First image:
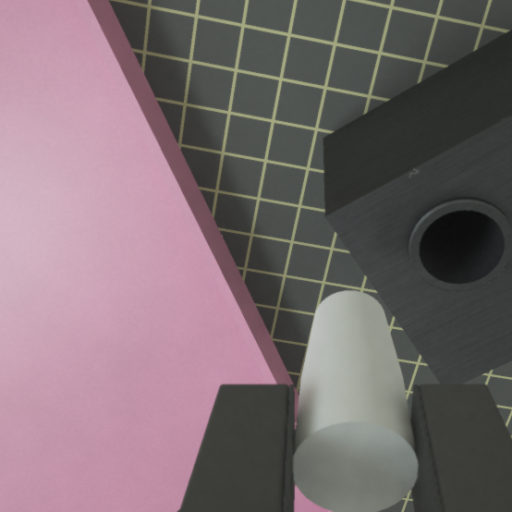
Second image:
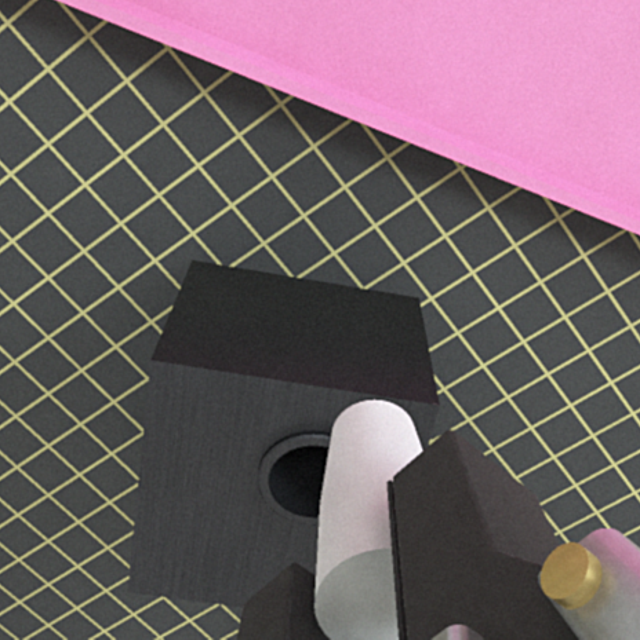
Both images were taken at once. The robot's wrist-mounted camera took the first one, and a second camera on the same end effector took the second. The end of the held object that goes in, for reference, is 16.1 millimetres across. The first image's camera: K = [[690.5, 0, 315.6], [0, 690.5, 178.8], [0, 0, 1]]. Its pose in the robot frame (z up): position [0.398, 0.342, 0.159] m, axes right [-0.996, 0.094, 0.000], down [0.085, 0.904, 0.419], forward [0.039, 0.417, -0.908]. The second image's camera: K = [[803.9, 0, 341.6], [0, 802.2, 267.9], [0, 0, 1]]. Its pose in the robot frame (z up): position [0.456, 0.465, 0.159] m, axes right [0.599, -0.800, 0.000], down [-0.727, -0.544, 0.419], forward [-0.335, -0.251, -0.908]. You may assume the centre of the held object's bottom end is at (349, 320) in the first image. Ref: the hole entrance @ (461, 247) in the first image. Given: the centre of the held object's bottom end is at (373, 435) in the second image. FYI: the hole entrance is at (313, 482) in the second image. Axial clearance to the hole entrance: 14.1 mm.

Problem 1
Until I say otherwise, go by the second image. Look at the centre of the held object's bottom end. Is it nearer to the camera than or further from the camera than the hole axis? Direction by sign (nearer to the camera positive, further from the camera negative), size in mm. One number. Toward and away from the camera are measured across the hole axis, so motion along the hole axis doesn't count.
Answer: 20.8
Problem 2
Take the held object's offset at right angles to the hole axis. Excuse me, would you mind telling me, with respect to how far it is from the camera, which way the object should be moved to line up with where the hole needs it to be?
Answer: Farther from the camera
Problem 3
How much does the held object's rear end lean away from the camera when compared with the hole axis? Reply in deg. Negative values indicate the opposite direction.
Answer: -1
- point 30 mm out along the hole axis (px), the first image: (499, 347)
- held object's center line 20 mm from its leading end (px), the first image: (352, 399)
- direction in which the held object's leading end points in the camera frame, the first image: [0.03, -0.42, 0.91]
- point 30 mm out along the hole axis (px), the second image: (307, 617)
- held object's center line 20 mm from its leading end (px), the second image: (381, 525)
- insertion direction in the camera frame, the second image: [0.00, -0.42, 0.91]
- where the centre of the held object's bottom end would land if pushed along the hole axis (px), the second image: (370, 384)
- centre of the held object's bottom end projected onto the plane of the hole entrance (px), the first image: (346, 277)
